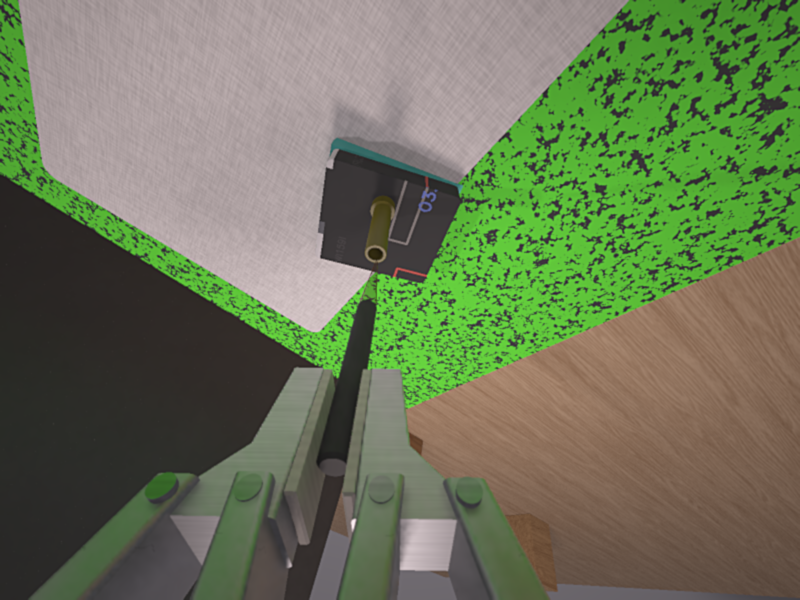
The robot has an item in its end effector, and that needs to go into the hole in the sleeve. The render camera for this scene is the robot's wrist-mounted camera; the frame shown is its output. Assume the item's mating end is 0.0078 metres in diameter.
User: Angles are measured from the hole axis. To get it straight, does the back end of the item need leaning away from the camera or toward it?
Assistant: Away from the camera
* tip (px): [376, 262]
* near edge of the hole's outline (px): [376, 247]
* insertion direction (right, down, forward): [0.04, -0.69, 0.72]
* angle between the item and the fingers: 0 degrees
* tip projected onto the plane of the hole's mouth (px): [378, 250]
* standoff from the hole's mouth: 11.5 mm
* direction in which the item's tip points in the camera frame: [0.01, -0.48, 0.88]
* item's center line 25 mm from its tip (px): [372, 282]
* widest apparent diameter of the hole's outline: 16 px
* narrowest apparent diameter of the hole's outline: 13 px
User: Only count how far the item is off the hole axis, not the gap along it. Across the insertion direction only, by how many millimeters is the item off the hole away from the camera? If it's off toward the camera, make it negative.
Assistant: -3.2 mm
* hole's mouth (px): [375, 254]
